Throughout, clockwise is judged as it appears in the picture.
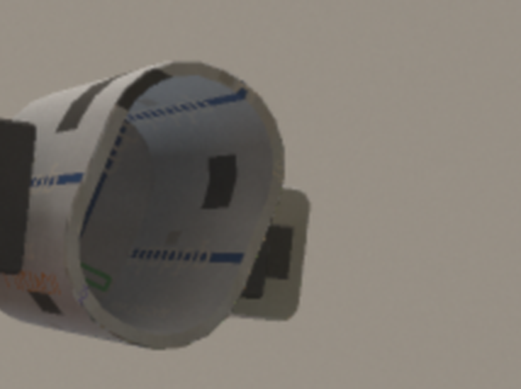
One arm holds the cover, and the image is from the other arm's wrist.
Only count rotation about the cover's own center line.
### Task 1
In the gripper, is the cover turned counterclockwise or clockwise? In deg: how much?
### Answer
18 degrees clockwise

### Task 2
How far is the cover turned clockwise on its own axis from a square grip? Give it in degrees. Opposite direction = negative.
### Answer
18
